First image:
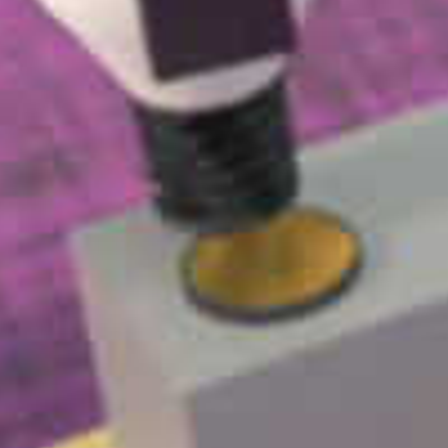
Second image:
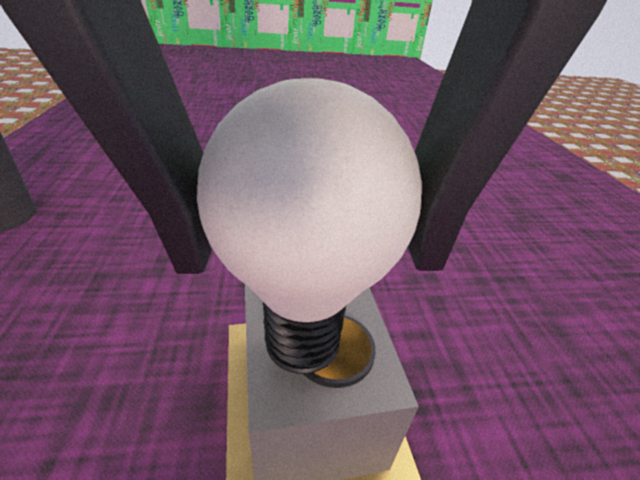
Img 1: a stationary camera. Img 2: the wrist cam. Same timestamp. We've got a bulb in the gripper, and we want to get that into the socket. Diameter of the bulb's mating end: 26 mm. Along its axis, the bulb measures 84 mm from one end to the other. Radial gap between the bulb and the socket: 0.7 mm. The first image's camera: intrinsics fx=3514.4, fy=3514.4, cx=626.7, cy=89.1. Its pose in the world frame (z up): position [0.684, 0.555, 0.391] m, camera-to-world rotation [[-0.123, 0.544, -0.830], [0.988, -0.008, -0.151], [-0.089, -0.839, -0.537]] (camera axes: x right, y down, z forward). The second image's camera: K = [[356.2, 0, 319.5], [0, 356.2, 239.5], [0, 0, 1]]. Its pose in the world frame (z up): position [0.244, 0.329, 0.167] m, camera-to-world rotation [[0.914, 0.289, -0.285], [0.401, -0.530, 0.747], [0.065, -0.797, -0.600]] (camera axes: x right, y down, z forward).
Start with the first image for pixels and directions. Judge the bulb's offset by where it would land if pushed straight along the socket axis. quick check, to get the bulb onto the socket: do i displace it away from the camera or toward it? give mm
toward the camera, 11 mm
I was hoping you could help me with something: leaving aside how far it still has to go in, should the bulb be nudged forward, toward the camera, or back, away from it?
forward
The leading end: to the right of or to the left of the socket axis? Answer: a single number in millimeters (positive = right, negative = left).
-5
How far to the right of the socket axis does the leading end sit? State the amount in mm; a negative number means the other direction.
-5
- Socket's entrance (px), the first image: (270, 258)
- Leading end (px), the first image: (227, 196)
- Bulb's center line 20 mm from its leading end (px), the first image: (209, 96)
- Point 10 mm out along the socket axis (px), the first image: (261, 208)
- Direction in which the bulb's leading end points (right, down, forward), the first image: [0.09, 0.84, 0.53]
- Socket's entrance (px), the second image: (334, 344)
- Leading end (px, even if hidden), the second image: (302, 342)
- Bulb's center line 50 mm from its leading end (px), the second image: (308, 221)
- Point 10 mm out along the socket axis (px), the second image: (336, 327)
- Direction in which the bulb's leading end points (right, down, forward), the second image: [-0.06, 0.80, 0.60]
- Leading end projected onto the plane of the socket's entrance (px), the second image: (301, 353)
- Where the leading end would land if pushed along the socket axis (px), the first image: (232, 227)
